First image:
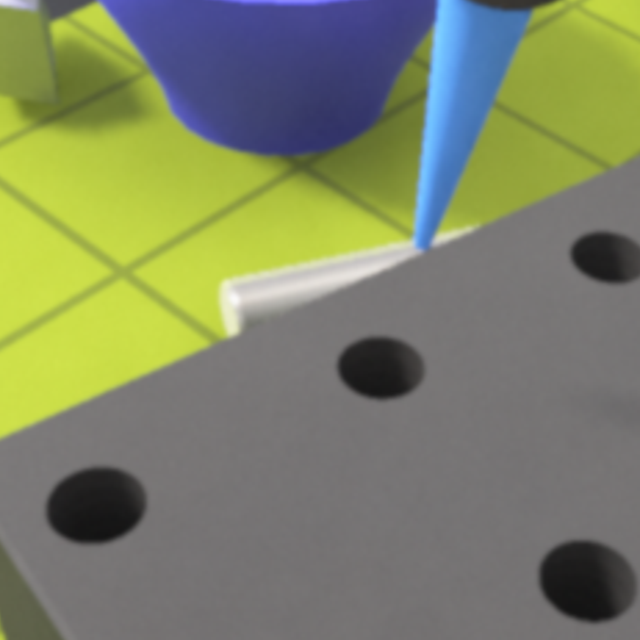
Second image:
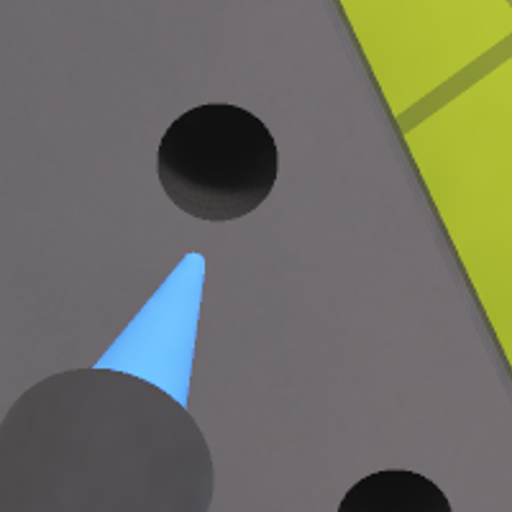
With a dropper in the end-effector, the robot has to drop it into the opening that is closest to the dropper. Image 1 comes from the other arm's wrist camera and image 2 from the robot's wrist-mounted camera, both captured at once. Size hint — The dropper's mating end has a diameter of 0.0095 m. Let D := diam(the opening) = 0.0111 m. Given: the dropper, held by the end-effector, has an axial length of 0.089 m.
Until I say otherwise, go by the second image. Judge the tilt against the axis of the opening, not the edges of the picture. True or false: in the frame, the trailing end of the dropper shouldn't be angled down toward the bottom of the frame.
True
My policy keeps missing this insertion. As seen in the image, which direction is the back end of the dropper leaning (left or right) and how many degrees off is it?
Left, 8.3 degrees
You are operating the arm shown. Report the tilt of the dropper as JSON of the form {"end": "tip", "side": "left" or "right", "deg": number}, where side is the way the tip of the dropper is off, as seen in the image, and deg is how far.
{"end": "tip", "side": "right", "deg": 8.3}
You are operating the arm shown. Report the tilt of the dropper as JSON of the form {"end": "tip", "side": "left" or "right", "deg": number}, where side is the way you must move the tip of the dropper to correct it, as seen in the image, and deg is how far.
{"end": "tip", "side": "left", "deg": 8.3}
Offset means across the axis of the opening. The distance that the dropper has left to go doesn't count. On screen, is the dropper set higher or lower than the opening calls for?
lower
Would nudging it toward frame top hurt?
No
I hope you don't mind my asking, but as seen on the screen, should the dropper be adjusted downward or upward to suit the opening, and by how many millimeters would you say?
Upward, 3.4 mm
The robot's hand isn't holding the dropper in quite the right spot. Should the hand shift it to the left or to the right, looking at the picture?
It should shift it to the right.
